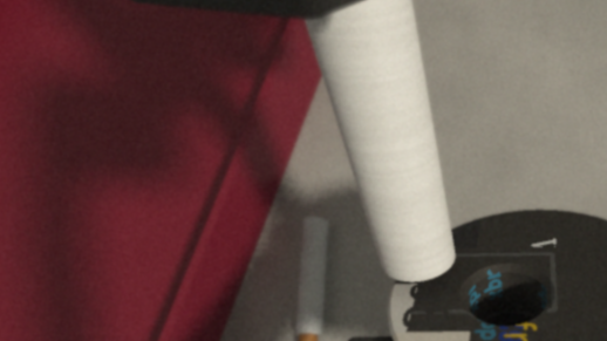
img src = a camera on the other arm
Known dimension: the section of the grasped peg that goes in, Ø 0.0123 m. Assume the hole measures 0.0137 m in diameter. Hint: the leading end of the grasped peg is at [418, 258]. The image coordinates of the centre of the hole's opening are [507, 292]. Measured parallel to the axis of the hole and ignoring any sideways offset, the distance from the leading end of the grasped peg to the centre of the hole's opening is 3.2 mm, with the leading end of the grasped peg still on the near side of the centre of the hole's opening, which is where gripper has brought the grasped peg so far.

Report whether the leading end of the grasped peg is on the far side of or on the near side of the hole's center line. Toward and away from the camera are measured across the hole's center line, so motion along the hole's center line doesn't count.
far side
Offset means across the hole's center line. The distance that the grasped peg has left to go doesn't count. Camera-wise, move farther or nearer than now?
Nearer
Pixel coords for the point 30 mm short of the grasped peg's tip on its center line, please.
[371, 60]
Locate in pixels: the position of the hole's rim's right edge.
[547, 286]
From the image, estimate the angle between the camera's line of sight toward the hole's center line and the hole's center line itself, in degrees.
50°
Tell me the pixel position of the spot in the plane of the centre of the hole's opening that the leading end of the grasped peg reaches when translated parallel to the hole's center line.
[422, 273]
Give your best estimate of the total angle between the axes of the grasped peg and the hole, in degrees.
0°
